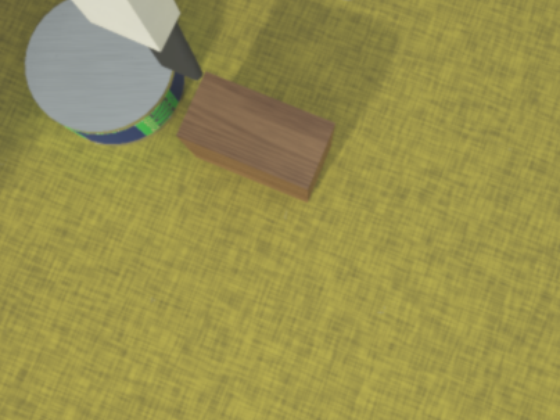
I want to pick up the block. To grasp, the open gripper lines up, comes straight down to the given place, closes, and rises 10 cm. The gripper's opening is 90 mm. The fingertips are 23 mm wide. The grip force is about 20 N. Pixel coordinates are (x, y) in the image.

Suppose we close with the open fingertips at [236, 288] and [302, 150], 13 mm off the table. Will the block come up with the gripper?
No.
